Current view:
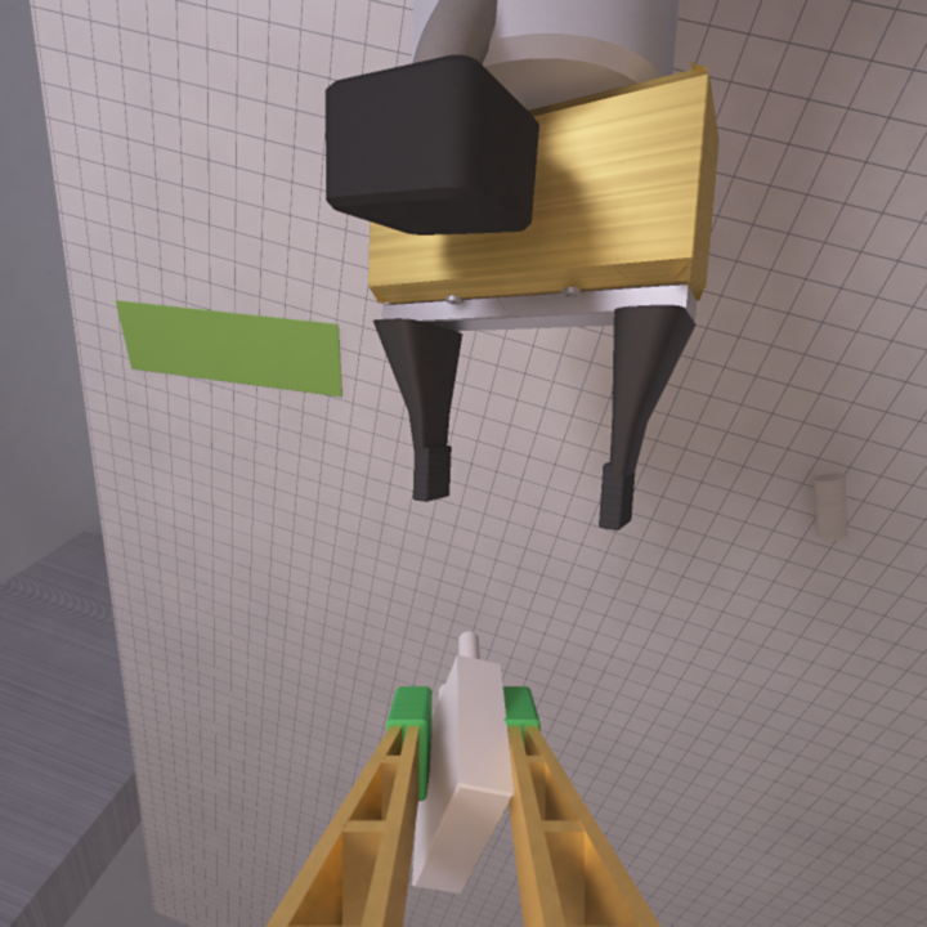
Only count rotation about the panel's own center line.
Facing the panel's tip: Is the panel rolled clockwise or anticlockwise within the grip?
anticlockwise
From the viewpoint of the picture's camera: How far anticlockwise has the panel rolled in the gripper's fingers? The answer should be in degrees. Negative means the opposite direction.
-17
